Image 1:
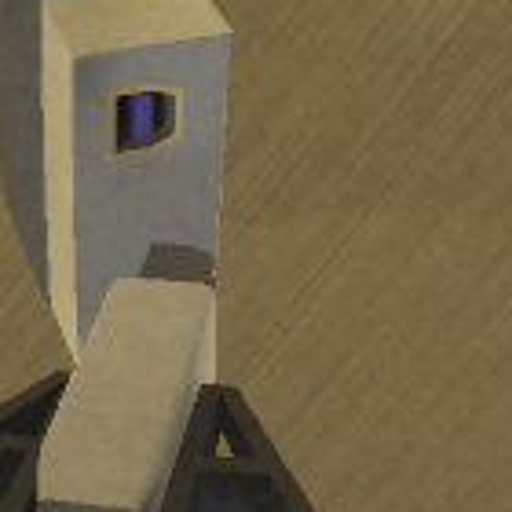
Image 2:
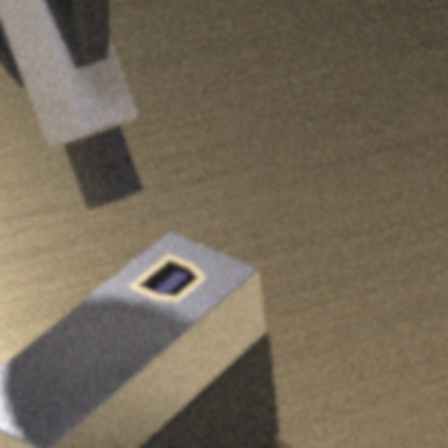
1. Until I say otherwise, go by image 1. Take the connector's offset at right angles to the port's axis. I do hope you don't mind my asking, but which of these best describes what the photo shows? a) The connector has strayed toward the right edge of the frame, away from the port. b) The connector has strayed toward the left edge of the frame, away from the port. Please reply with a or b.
b

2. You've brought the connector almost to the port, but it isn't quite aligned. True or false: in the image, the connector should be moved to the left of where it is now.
False

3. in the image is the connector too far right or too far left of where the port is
too far left

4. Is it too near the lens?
No

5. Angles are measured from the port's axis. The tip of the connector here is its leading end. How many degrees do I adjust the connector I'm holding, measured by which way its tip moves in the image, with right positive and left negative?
-22.0°

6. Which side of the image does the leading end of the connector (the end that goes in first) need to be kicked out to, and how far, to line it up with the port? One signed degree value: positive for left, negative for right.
22.0°

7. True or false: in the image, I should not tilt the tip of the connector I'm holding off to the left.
False

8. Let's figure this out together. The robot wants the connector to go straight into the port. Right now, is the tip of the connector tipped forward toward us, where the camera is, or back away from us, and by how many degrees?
Back away from us, 25.6 degrees.

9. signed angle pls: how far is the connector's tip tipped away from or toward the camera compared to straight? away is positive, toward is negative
+25.6°
